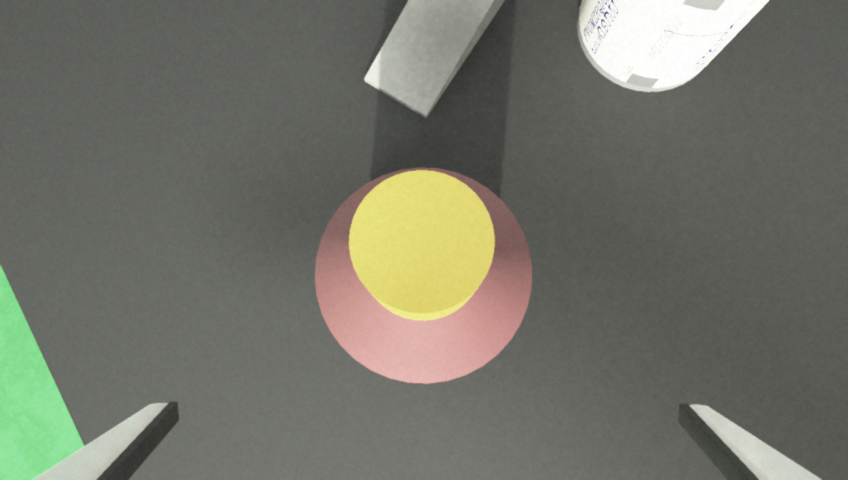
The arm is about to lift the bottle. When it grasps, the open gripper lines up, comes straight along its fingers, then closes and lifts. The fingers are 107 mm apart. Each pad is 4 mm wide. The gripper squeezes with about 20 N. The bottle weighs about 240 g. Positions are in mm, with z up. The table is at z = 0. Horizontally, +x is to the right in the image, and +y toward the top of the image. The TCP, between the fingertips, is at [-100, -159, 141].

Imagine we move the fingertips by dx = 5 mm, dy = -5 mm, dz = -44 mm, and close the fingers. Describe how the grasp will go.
The fingers miss it, and close on air.
